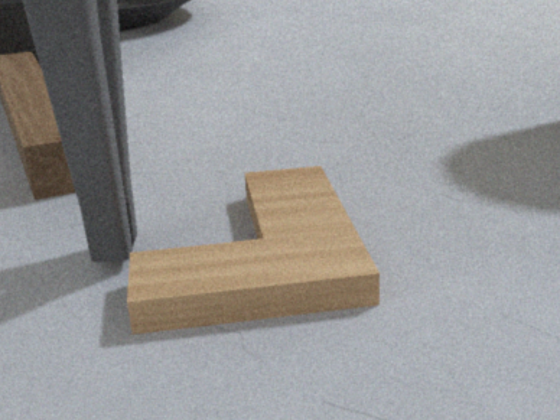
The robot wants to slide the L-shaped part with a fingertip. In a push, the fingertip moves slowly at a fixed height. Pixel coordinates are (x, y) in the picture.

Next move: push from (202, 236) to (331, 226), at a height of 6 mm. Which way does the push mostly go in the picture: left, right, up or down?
right

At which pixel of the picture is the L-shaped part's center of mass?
(273, 245)

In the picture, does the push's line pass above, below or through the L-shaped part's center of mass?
Above it

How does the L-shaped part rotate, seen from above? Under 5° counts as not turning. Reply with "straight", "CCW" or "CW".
CW
